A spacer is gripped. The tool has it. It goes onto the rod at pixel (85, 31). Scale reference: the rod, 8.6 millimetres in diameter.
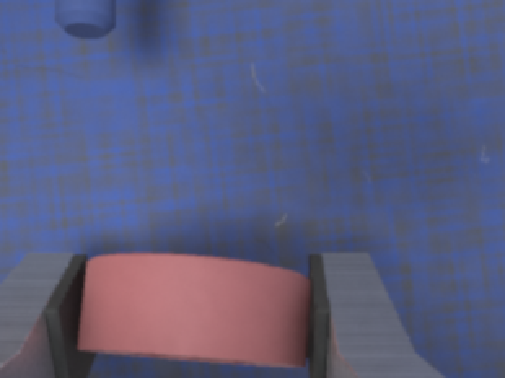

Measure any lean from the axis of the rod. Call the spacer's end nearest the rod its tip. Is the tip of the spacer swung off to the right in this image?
Yes.
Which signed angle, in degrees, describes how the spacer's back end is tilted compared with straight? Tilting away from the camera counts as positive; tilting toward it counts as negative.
-5°
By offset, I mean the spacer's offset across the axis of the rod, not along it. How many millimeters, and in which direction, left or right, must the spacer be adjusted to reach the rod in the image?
17.4 mm, left
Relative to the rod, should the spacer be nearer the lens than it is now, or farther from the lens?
Nearer
